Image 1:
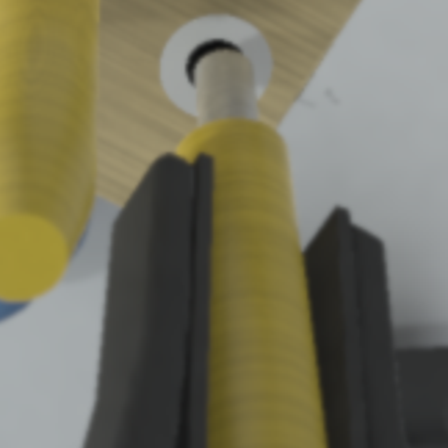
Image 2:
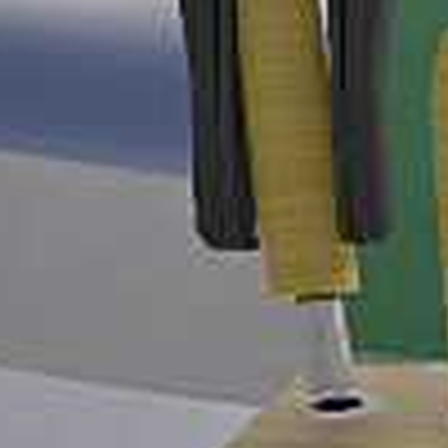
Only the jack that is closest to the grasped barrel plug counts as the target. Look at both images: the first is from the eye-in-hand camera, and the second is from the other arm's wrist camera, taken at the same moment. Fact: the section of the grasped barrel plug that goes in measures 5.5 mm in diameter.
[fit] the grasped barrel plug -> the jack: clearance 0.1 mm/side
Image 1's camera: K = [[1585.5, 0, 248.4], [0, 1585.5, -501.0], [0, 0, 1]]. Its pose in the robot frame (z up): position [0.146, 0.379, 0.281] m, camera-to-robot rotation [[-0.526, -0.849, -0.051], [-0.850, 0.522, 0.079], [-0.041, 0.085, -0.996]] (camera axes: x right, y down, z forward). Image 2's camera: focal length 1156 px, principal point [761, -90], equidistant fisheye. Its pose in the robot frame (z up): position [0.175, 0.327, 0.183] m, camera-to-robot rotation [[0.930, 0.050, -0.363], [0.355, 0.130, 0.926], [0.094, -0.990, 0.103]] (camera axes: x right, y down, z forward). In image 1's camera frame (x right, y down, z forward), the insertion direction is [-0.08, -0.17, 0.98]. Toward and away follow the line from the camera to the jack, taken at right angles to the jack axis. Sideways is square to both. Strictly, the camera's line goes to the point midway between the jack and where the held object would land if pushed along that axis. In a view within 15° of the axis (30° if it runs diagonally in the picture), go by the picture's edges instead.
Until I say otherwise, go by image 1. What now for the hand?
Swing the grasped barrel plug's tail end 15° nearer to the camera, pivoting on its tip. Move the grasped barrel plug 0.0007 m to the left and 0.0009 m further from the camera. Then push it straight in.
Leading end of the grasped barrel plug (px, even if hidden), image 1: [223, 66]
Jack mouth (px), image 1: [216, 66]
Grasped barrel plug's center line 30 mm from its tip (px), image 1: [248, 360]
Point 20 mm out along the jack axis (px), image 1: [231, 195]
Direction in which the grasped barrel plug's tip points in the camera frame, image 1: [-0.08, -0.42, 0.90]
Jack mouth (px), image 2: [337, 404]
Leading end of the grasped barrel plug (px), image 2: [332, 393]
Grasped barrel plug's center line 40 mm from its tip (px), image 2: [281, 40]
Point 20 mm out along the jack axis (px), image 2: [318, 227]
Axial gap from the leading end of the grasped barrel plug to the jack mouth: 0.0016 m
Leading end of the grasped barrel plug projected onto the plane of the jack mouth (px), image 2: [334, 407]
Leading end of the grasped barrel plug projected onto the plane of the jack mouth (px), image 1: [222, 57]
